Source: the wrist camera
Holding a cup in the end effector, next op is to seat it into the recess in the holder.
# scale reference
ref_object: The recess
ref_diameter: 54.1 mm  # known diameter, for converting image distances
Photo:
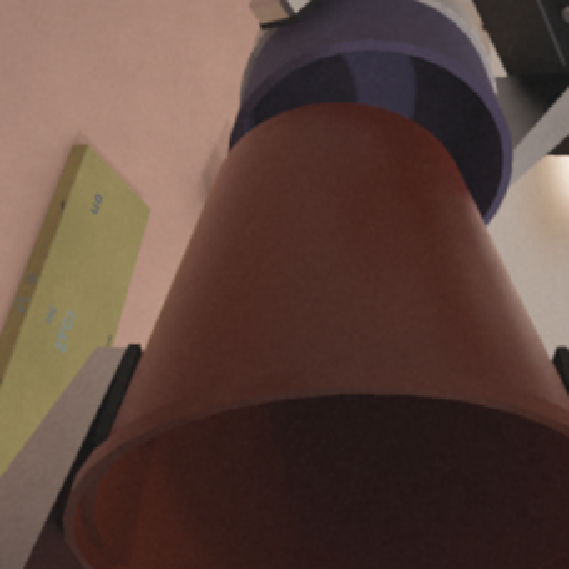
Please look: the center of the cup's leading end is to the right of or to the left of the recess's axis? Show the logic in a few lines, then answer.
Leading end at (338, 215), recess at (369, 176)
Gap along the axis ≈ 8.1 mm
Pushed straight in, it lands at (339, 191)
Its miss has a component of 29.8 px to the left
Scale that way ≈ 4.84 px/mm
Offset = 29.8 / 4.84 = 6.2 mm
Answer: Left

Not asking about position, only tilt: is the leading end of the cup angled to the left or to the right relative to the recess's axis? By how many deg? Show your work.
Leading end at (338, 215)
50 mm back along its center line: (346, 452)
If it were straight, that would be at (329, 452)
The difference has a component of 16.9 px to the right
At about 7.6 px/mm, that's 16.9 / 7.6 = 2.2 mm
Its tail end leans asin(2.2 / 50) = 3° that way, so its leading end points to the left
Answer: 3° left

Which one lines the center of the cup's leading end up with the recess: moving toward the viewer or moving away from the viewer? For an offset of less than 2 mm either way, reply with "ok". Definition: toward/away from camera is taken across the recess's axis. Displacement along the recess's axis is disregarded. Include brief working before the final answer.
Leading end at (338, 215), recess at (369, 176)
Gap along the axis ≈ 8.1 mm
Pushed straight in, it lands at (339, 191)
Its miss has a component of 14.5 px away from the viewer
Scale that way ≈ 3.95 px/mm
Offset = 14.5 / 3.95 = 3.7 mm
Answer: Toward
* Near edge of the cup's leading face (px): (336, 102)
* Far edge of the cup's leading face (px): (340, 301)
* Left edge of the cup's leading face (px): (212, 218)
